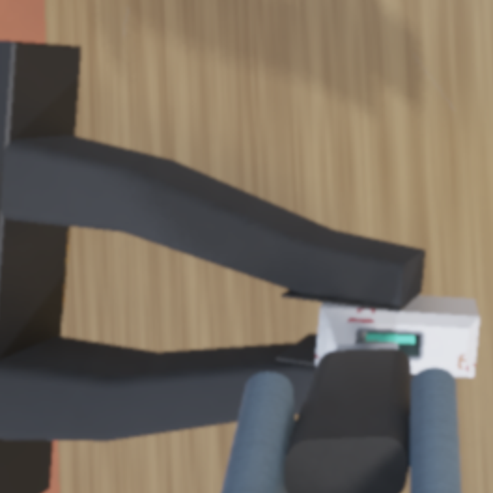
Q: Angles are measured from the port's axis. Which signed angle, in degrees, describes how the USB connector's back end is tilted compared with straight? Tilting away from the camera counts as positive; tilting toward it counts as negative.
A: -1.8°
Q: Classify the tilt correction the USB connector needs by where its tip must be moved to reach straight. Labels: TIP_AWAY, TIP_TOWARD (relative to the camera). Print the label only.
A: TIP_TOWARD
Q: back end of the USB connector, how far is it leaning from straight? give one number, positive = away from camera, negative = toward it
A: -1.8°
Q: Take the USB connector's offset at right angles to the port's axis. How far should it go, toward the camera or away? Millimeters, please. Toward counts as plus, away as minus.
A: +1.3 mm
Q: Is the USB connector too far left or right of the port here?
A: left
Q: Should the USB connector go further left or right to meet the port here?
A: right
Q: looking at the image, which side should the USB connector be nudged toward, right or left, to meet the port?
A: right
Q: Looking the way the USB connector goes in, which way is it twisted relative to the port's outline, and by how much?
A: Counterclockwise, 4.9°
